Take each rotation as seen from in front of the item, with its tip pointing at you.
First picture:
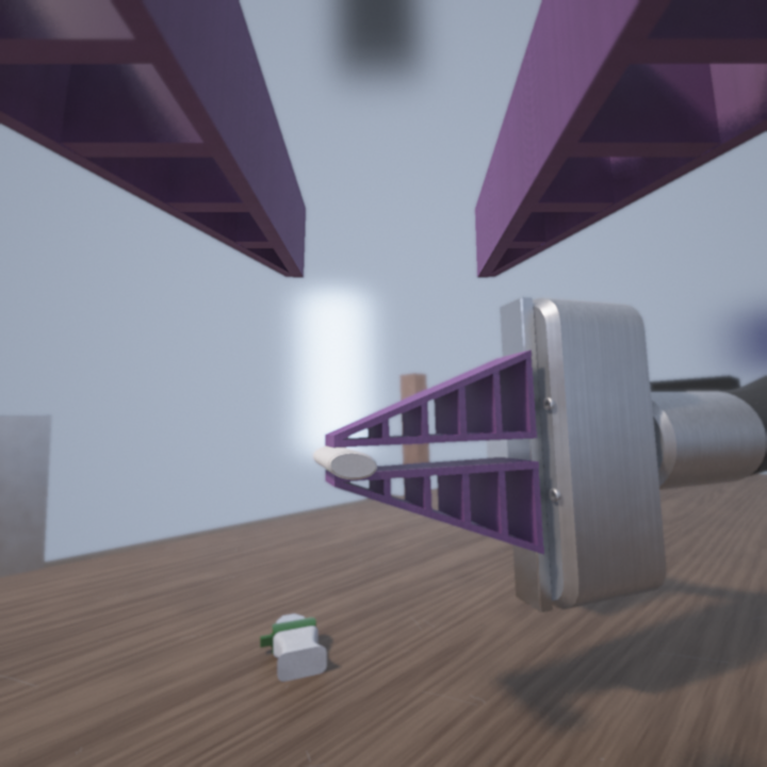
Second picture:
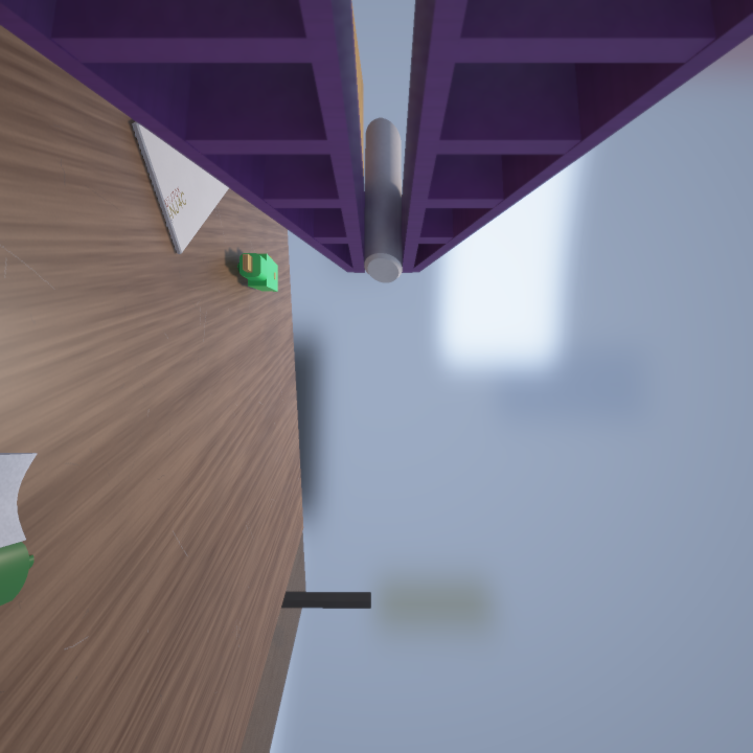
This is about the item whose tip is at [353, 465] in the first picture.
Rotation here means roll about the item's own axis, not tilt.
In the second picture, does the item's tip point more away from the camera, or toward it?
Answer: away
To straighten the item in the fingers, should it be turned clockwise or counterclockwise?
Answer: counterclockwise
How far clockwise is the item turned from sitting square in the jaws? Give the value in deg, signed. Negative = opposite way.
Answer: 7
